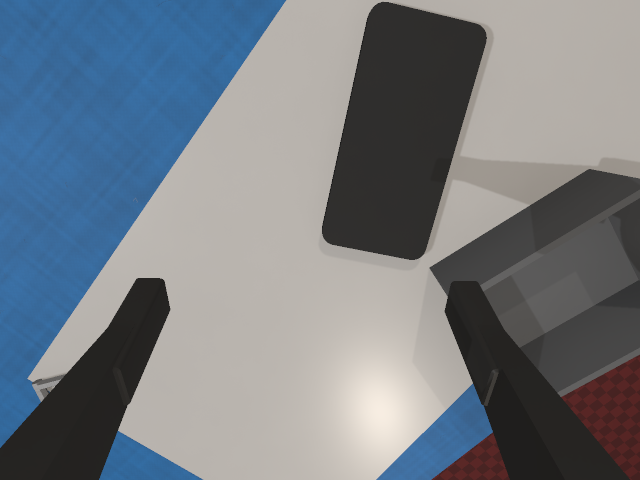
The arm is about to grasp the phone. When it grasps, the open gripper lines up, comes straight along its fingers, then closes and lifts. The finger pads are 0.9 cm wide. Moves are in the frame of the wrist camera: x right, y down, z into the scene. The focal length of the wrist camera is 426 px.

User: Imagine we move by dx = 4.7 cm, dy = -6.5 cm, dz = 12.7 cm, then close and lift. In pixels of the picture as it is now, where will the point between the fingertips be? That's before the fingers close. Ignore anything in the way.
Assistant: [396, 152]

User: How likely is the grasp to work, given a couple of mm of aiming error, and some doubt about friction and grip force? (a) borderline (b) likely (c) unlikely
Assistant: c

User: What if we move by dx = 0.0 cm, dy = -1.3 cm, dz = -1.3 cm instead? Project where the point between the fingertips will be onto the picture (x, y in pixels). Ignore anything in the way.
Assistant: [307, 249]

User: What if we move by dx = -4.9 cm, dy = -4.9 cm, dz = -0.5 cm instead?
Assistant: [124, 113]

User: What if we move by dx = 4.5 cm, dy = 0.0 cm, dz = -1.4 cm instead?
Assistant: [493, 303]

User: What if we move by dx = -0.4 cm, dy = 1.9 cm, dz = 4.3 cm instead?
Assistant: [300, 330]

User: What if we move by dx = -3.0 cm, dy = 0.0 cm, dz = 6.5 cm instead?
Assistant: [242, 276]

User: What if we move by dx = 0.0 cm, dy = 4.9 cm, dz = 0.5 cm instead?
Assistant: [309, 463]

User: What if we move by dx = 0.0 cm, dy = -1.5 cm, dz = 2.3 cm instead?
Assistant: [310, 240]

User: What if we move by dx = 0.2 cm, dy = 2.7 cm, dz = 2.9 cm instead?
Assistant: [317, 361]
